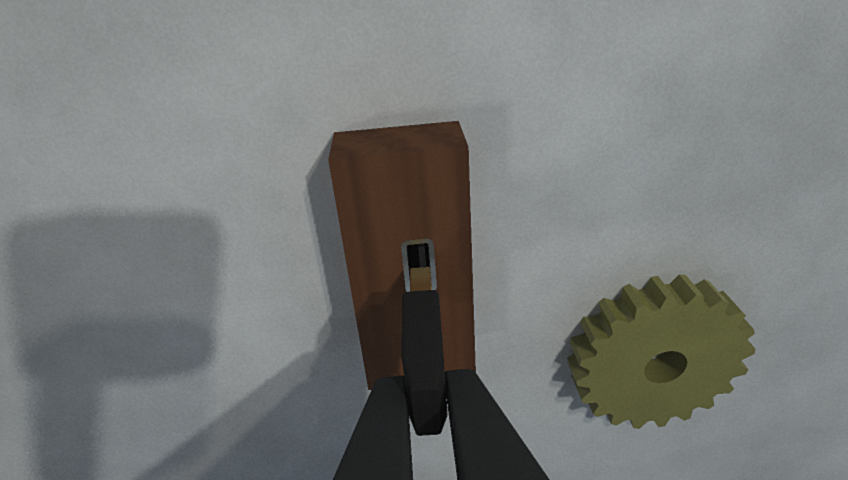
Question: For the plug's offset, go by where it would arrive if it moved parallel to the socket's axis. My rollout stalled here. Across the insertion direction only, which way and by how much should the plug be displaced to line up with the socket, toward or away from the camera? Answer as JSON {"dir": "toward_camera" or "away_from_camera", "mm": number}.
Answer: {"dir": "toward_camera", "mm": 3.7}
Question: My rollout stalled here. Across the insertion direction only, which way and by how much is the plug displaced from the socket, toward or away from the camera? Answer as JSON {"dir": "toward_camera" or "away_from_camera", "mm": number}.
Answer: {"dir": "away_from_camera", "mm": 3.7}
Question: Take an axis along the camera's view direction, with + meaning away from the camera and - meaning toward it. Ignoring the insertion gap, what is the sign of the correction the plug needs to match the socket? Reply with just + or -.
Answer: -
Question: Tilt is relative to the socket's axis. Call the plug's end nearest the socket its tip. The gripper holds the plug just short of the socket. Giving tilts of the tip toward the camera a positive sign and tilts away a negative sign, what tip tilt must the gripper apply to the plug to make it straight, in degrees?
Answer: -2°
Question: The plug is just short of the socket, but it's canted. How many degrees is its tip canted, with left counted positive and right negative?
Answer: -3°
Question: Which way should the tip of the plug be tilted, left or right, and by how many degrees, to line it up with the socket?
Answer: Left, 3 degrees
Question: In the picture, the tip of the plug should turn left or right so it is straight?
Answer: left
